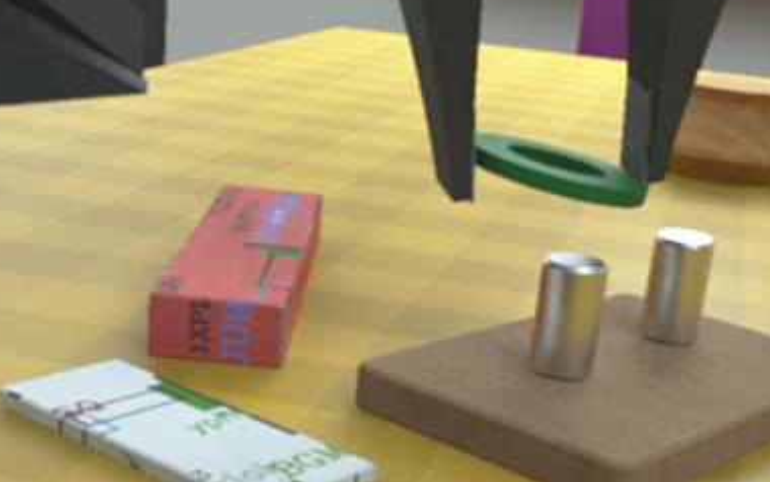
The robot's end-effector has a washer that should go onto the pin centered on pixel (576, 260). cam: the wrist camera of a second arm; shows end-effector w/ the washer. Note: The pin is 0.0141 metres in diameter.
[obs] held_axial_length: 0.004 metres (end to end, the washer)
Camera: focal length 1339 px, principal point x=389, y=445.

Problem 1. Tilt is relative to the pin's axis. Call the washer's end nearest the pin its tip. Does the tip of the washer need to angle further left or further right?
Further right
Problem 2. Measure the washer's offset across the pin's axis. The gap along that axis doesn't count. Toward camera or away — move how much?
26.9 mm toward the camera.
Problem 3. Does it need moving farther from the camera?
No.
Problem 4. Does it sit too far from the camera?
Yes.
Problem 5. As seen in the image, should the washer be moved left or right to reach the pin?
Right
